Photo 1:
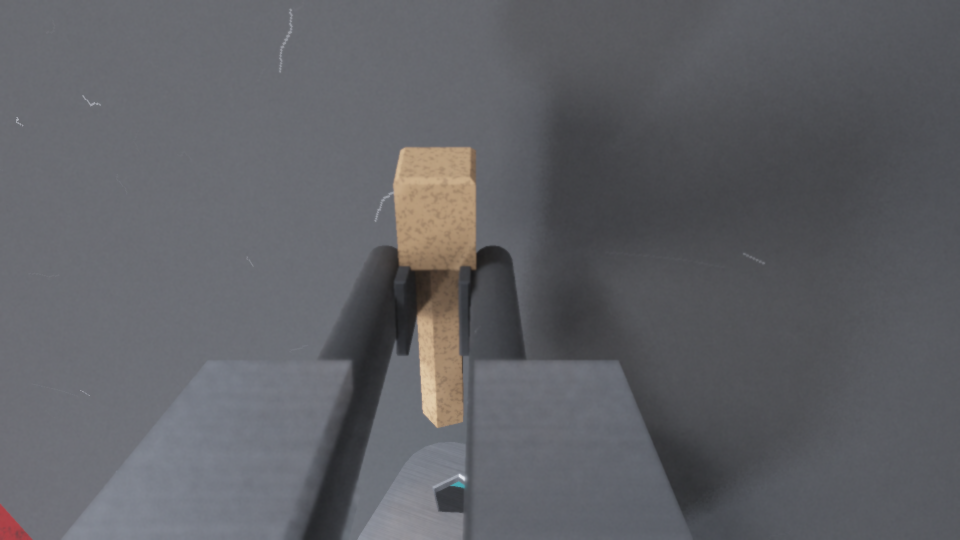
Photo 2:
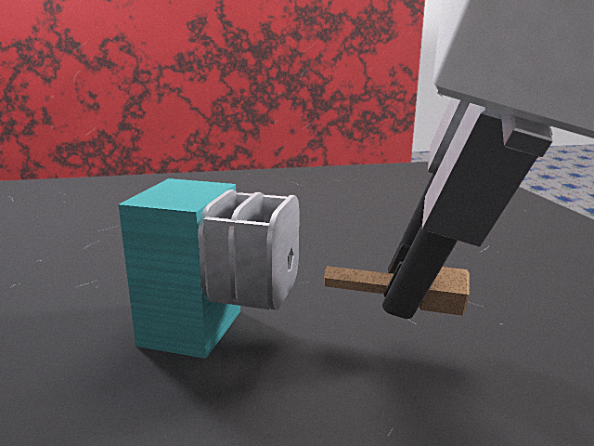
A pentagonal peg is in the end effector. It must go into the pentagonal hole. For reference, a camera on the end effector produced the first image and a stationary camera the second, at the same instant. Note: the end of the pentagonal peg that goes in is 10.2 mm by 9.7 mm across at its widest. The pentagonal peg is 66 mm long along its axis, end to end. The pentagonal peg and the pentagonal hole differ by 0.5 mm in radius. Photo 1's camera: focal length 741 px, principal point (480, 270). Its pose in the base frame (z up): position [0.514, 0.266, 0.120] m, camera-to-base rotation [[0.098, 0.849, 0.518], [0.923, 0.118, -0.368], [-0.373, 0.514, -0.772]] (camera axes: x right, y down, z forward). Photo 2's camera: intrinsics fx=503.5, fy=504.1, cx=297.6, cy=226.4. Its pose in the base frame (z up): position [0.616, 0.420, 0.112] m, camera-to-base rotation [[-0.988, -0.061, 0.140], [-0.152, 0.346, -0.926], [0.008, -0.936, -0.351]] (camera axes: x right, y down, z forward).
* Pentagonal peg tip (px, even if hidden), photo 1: (445, 413)
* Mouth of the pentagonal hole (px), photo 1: (456, 494)
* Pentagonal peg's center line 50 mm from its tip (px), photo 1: (438, 235)
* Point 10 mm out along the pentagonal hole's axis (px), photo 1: (455, 466)
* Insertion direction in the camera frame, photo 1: [0.00, 0.83, 0.55]
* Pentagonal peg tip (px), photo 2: (325, 275)
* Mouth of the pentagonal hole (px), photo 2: (290, 260)
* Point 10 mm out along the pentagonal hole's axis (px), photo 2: (310, 262)
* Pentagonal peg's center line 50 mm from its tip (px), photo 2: (430, 288)
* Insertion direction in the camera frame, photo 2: [-0.97, -0.10, 0.24]
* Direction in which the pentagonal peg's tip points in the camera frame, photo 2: [-0.97, -0.10, 0.24]
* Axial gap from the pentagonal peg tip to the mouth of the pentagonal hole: 16.2 mm
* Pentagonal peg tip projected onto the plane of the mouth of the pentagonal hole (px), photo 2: (293, 271)
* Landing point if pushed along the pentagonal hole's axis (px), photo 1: (446, 460)

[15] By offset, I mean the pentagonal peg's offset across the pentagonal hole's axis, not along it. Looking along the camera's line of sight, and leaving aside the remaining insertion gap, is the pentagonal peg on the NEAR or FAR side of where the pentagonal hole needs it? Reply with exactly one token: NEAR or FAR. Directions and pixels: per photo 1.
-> FAR

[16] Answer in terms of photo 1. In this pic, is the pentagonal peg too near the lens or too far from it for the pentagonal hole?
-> Too far

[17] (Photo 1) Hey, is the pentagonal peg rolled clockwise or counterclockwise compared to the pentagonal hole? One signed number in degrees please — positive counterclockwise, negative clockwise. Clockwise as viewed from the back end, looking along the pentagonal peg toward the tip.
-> 22

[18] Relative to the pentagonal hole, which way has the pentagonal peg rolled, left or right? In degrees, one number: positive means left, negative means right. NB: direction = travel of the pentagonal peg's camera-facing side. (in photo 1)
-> -22

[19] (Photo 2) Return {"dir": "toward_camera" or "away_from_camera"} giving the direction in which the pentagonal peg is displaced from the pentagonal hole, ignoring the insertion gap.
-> {"dir": "away_from_camera"}

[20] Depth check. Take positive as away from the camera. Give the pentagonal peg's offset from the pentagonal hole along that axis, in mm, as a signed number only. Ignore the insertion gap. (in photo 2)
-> +9.8
